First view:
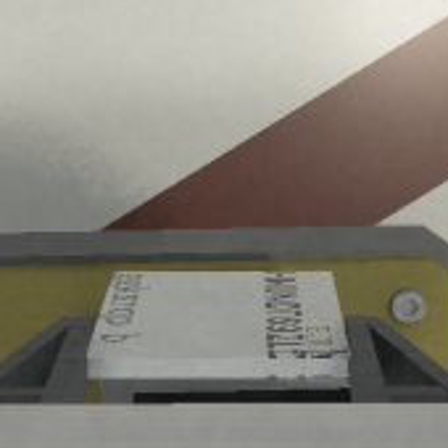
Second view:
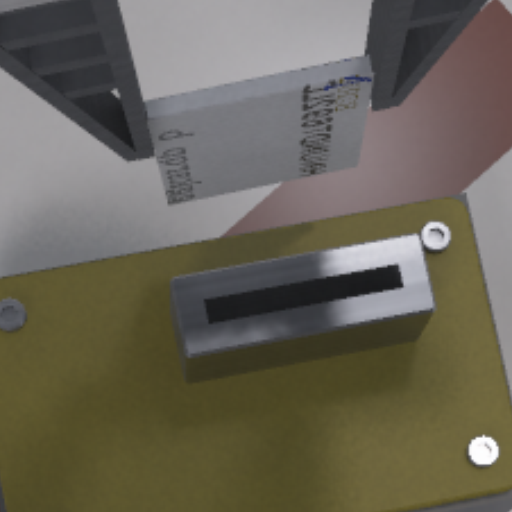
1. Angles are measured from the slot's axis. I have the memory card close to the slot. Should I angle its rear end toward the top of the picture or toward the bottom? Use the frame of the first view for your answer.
Top

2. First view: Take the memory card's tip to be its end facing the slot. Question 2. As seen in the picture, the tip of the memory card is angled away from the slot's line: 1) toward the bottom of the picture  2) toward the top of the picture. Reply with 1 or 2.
2

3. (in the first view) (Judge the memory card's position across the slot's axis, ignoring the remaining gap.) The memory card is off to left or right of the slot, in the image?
Left

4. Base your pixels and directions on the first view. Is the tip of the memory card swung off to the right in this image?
Yes.

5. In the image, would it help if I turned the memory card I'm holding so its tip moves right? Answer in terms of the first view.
No

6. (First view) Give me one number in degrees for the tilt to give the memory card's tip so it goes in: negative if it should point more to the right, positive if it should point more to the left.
+5°

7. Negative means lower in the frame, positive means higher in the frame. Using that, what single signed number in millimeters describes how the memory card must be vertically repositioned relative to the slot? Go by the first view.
-14.6 mm

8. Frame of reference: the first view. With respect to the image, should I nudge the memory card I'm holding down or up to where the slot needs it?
down
